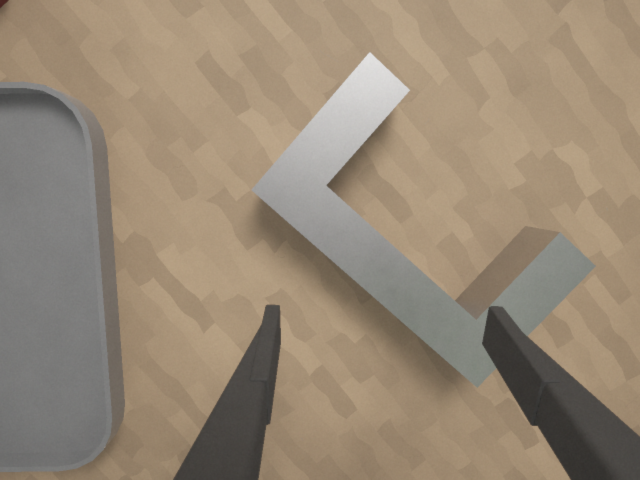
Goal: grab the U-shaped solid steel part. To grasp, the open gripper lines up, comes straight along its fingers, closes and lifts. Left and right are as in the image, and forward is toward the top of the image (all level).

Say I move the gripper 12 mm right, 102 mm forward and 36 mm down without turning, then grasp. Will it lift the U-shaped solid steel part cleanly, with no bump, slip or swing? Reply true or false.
false

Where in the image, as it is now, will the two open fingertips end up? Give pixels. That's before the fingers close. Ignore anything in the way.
[313, 58] and [490, 60]

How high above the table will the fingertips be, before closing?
46 mm
